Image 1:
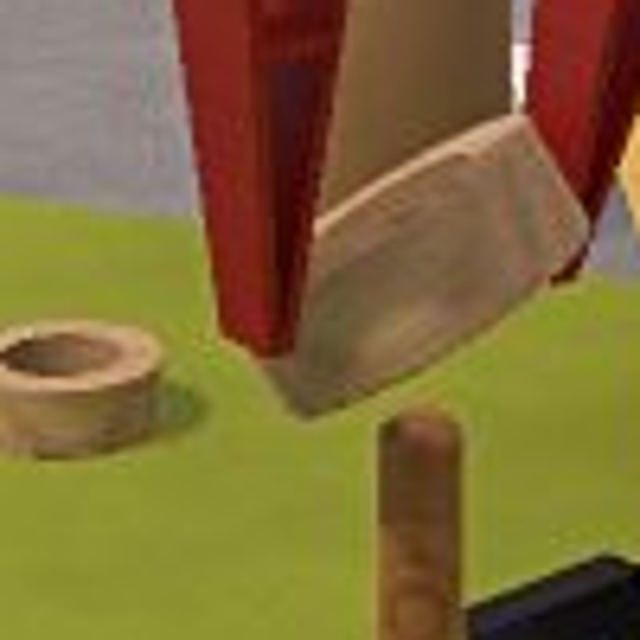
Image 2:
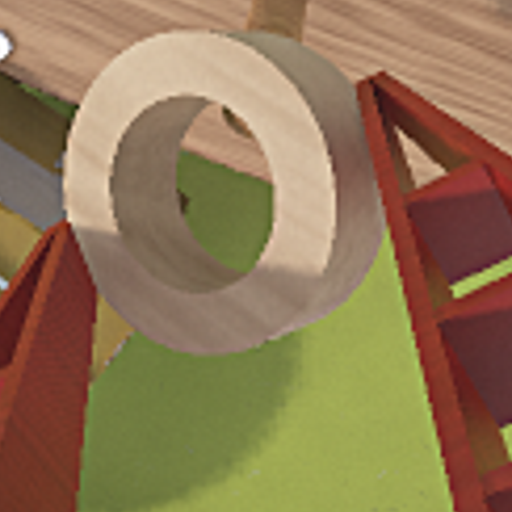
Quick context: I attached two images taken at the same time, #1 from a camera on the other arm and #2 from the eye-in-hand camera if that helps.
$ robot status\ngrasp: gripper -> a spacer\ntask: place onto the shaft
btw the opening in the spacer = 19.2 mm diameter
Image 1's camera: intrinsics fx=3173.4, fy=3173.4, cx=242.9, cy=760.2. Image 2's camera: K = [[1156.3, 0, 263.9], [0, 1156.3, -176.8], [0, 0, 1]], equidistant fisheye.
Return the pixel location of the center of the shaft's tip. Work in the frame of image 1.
(421,416)
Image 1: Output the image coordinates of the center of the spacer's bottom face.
(438,320)
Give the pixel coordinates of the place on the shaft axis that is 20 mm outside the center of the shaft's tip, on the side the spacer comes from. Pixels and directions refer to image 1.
(422,204)
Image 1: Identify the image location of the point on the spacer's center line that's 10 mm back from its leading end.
(379,224)
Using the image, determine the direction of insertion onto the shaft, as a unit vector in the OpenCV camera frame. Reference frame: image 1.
[0.02, 0.88, 0.47]
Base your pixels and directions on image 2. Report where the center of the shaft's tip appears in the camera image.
(256,111)
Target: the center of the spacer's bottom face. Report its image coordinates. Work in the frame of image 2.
(251,183)
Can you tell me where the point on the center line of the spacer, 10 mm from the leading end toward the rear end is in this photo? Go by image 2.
(195,193)
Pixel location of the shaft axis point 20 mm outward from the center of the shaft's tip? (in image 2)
(239,187)
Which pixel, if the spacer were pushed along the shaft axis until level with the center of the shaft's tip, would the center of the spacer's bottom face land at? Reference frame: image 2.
(259,143)
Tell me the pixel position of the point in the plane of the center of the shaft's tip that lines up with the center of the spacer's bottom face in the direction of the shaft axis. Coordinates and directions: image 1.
(437,431)
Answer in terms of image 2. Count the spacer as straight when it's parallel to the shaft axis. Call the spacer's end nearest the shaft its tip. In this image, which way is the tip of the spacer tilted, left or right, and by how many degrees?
Right, 31 degrees
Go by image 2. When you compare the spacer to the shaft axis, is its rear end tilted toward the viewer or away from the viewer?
toward
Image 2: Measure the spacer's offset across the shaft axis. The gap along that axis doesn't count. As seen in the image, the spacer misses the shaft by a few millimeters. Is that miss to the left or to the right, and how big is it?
To the right, 1.1 mm
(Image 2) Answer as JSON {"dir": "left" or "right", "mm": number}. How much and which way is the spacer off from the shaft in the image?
{"dir": "right", "mm": 1.1}
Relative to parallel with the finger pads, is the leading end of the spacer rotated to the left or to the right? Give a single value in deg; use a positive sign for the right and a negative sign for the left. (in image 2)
20
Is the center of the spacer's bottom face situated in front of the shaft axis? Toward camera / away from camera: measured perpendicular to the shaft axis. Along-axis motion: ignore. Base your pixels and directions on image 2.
no
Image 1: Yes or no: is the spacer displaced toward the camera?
Yes
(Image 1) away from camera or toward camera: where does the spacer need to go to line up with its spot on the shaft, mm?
away from camera, 3.6 mm
